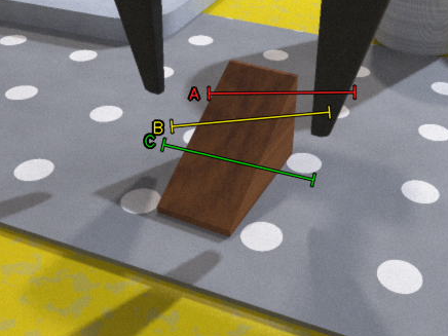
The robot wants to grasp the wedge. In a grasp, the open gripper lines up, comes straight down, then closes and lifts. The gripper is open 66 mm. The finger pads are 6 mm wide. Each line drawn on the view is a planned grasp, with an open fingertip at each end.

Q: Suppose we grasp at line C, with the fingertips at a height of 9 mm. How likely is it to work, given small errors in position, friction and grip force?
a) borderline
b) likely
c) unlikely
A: b
